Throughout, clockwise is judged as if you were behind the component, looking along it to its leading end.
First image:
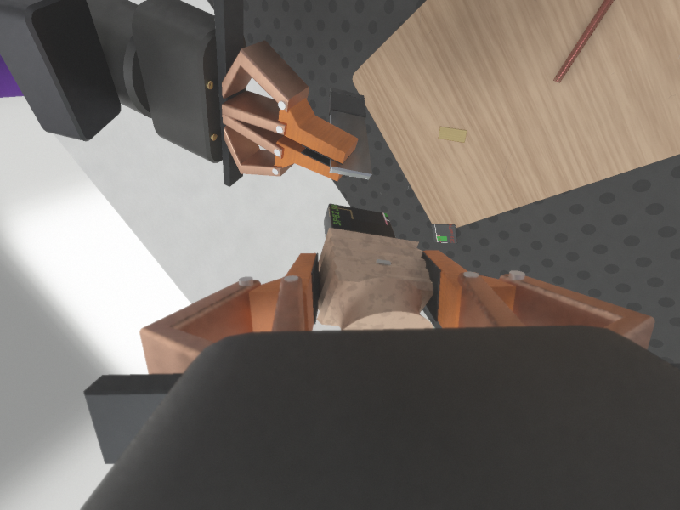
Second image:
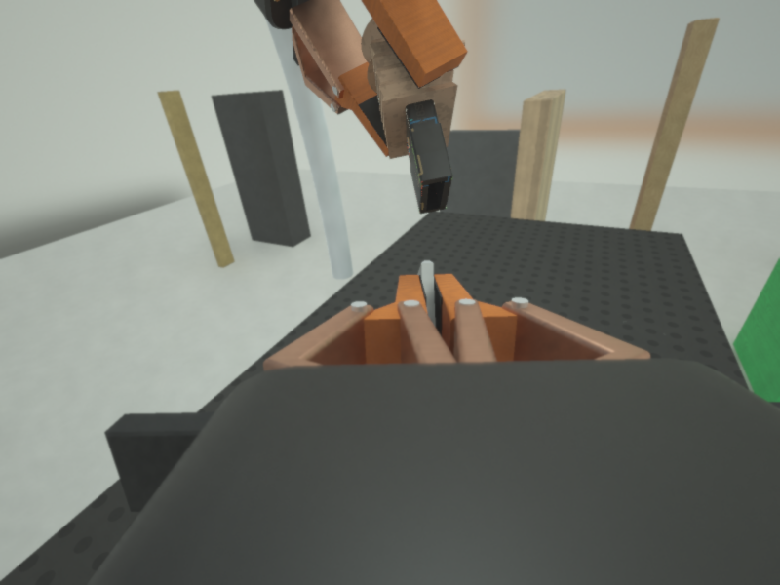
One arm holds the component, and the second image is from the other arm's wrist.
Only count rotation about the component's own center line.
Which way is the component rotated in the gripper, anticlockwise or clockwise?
Clockwise

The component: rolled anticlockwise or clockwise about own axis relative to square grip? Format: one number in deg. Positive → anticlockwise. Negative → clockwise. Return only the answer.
-17
